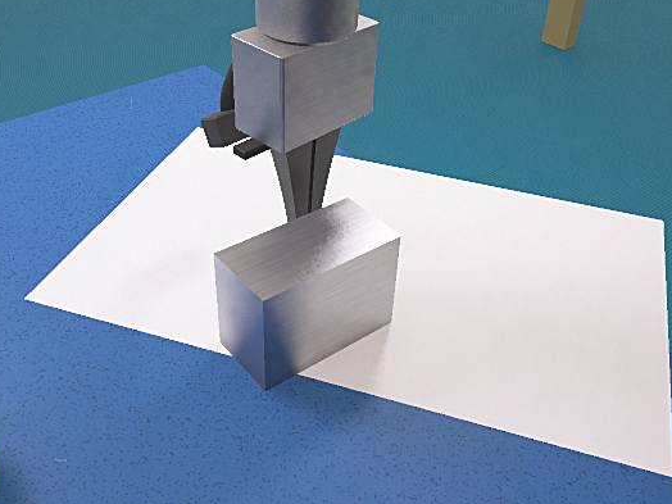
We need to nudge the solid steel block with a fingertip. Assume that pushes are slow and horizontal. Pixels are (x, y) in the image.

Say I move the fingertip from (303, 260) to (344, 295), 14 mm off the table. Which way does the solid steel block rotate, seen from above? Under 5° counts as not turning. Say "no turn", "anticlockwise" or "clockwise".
clockwise
